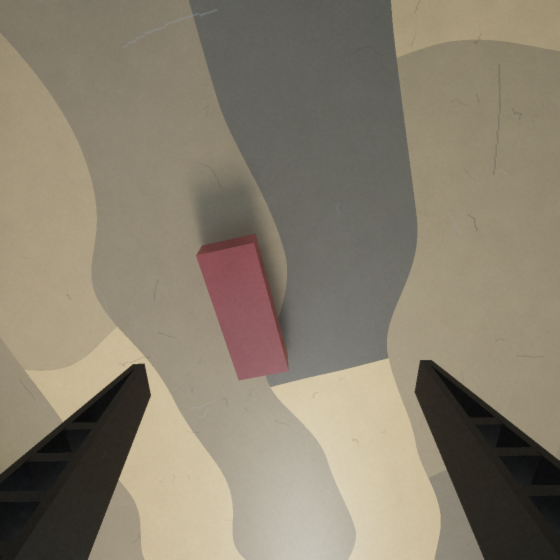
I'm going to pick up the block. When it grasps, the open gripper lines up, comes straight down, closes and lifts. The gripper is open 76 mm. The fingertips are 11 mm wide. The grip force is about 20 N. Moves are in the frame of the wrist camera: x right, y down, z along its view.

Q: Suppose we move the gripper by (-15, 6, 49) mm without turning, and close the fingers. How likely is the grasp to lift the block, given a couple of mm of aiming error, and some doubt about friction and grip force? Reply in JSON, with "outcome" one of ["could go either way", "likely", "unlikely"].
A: {"outcome": "likely"}

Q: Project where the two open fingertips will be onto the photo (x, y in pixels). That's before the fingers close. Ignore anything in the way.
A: (152, 363) and (336, 360)

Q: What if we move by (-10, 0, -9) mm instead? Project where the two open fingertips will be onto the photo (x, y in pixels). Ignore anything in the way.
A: (98, 388) and (391, 385)

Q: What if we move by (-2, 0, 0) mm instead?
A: (140, 379) and (409, 376)

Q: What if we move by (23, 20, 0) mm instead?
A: (230, 452) and (499, 449)

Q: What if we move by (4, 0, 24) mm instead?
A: (185, 361) and (404, 358)
